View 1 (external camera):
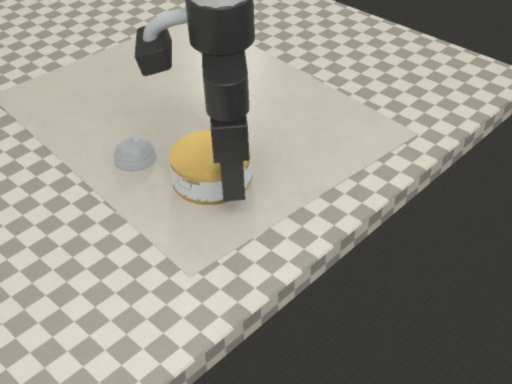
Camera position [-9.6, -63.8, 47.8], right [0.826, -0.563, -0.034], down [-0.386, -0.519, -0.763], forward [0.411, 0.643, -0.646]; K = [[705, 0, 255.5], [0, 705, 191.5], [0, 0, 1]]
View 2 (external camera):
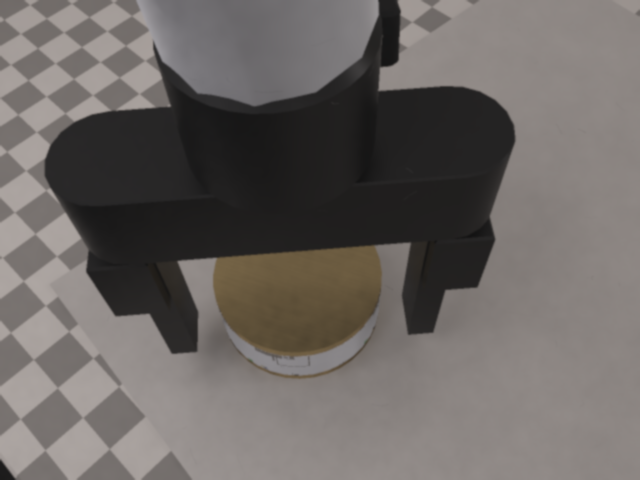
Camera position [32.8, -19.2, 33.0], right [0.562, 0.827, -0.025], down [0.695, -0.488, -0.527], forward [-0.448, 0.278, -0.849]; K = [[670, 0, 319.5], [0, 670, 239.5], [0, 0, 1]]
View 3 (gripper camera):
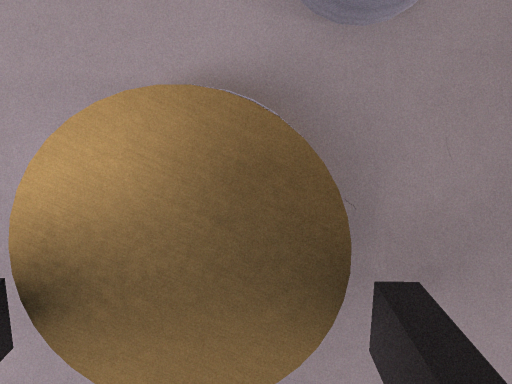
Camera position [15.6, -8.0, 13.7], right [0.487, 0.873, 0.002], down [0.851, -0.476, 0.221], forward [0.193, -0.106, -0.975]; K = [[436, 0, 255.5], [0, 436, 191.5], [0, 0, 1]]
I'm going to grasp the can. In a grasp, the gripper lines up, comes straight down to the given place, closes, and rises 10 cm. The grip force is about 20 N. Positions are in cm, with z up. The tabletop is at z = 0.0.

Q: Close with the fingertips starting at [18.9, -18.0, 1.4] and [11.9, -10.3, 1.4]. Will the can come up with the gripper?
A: No
